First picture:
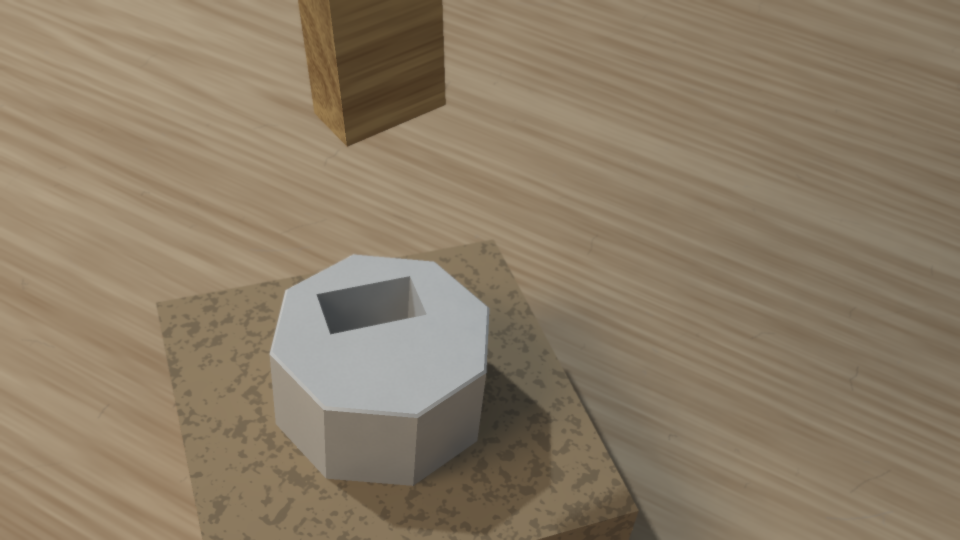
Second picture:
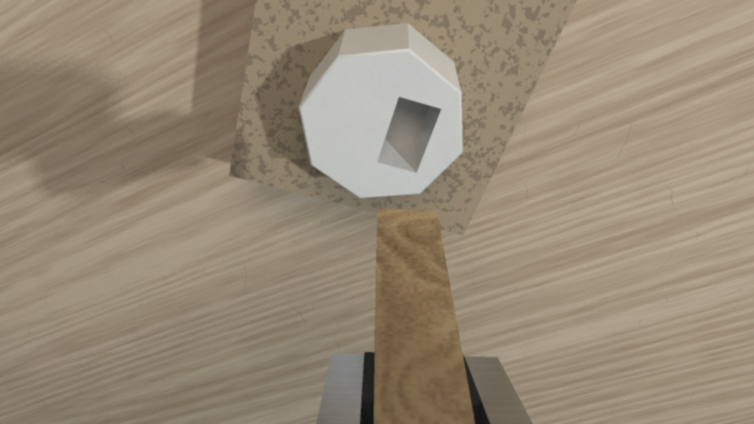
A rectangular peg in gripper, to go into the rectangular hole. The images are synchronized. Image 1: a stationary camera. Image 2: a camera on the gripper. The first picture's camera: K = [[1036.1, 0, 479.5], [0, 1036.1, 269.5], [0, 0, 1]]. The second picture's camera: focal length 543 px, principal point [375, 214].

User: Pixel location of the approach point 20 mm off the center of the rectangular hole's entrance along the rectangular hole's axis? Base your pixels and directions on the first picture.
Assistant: [372, 251]
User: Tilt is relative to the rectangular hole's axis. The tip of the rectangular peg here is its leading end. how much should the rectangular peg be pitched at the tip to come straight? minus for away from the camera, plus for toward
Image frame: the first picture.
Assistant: +2°
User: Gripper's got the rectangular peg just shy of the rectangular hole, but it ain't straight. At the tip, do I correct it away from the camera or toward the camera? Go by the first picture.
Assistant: Toward
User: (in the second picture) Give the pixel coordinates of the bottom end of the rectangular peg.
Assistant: [404, 252]
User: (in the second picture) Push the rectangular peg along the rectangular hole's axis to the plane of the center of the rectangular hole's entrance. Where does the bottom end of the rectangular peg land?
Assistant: [402, 137]
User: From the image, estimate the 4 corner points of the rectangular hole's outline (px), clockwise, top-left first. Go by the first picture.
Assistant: [316, 294], [409, 276], [426, 314], [330, 334]
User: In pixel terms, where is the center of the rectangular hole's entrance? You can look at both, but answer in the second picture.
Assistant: [408, 136]
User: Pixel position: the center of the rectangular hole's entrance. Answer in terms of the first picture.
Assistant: [371, 304]
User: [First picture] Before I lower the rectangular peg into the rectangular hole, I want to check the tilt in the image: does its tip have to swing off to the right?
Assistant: No
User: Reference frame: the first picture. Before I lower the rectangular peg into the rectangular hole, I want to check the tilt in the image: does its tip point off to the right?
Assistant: Yes
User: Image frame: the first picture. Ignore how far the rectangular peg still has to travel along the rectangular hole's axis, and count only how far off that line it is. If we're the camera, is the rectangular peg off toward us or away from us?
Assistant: toward us
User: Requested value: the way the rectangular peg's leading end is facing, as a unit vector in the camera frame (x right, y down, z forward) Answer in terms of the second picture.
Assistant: [0.01, -0.50, 0.87]
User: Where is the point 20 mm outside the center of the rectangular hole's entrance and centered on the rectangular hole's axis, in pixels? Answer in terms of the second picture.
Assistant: [409, 164]
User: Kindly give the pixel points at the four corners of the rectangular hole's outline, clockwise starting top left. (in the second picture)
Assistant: [398, 96], [441, 108], [416, 172], [377, 162]
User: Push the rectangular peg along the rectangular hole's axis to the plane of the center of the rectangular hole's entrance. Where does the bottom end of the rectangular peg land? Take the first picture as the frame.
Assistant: [376, 307]
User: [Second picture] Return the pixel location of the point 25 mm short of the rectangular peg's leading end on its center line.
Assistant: [408, 315]
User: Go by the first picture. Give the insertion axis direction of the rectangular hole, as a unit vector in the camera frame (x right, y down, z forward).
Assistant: [-0.08, 0.71, 0.70]
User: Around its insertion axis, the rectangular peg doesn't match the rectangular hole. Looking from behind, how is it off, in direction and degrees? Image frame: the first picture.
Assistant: Counter-clockwise by 15°
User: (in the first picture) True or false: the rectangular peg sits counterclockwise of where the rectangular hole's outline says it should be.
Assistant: True.
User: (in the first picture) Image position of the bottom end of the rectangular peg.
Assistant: [380, 110]
